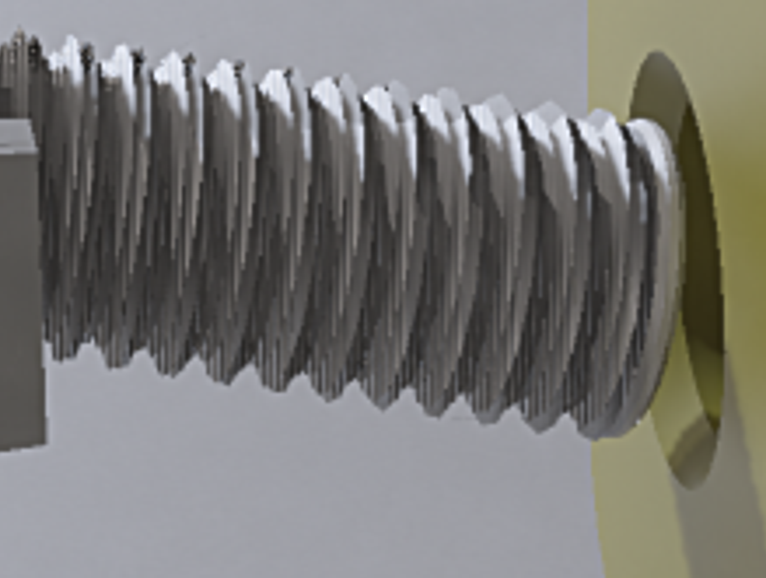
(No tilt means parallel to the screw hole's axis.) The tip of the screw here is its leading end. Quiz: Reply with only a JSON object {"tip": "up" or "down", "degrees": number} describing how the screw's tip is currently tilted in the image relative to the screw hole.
{"tip": "down", "degrees": 11}
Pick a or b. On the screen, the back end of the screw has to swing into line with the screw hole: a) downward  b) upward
a
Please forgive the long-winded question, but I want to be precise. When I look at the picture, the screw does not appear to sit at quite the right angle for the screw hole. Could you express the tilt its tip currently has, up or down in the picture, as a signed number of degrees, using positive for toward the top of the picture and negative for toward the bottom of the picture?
-11°
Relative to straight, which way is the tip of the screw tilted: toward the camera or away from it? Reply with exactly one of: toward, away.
away
